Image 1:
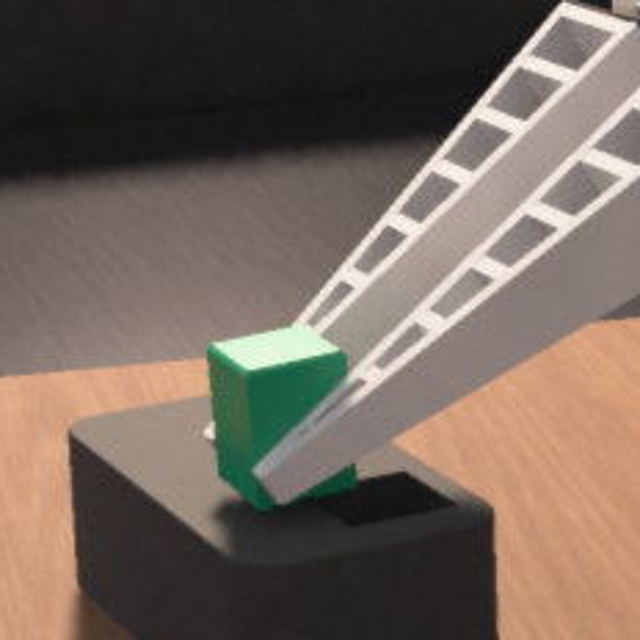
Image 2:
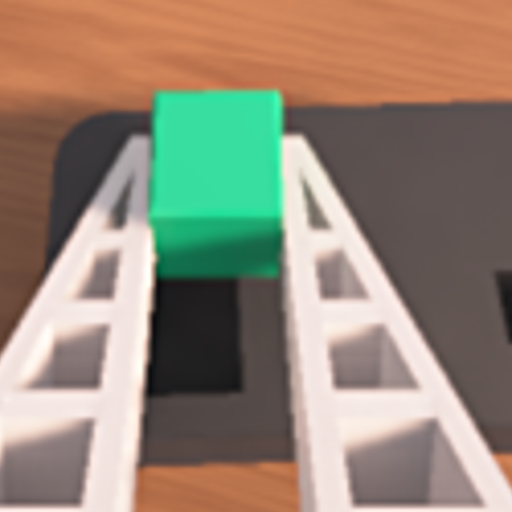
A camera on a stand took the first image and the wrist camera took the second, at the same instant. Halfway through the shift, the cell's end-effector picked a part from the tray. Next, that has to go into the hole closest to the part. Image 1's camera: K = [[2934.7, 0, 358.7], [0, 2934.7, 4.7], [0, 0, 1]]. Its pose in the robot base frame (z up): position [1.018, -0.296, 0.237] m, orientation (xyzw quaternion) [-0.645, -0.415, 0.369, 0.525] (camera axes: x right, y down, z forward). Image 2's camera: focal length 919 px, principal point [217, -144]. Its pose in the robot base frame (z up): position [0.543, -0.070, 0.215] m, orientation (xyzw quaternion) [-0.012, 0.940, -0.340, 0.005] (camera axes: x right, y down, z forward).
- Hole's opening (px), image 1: [377, 498]
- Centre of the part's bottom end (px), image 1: [287, 485]
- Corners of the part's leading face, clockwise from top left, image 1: [224, 481], [313, 460], [352, 489], [261, 510]
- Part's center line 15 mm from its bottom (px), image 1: [280, 406]
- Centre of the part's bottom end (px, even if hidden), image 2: [217, 217]
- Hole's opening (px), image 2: [172, 317]
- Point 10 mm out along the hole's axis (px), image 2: [169, 300]
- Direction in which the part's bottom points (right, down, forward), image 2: [0.01, 0.67, 0.74]
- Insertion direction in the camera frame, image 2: [0.00, 0.64, 0.77]
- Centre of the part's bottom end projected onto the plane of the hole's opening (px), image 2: [217, 223]
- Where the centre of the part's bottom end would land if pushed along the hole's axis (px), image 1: [288, 500]
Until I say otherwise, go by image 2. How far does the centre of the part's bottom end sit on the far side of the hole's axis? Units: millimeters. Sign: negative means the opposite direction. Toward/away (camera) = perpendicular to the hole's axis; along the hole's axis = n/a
14
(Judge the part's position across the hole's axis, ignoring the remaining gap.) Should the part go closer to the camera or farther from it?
Closer
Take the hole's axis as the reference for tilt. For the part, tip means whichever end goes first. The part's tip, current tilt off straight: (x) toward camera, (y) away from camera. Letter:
x
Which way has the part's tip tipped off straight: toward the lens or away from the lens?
Toward the lens, by 2.7°.
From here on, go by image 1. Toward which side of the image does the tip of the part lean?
Right
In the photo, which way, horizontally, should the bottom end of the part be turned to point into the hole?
Left
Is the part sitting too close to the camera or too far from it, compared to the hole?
Too far
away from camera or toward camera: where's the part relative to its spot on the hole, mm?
away from camera, 1 mm
